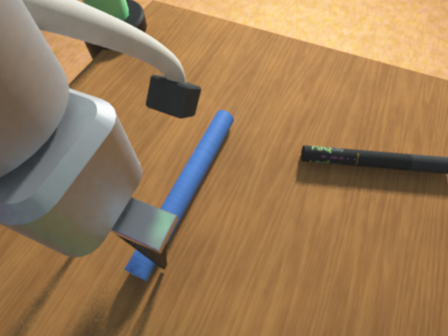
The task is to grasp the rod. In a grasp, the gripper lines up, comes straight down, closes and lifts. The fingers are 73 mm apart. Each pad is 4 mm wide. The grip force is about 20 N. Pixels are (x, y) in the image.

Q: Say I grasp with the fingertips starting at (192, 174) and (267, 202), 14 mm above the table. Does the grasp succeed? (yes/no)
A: no
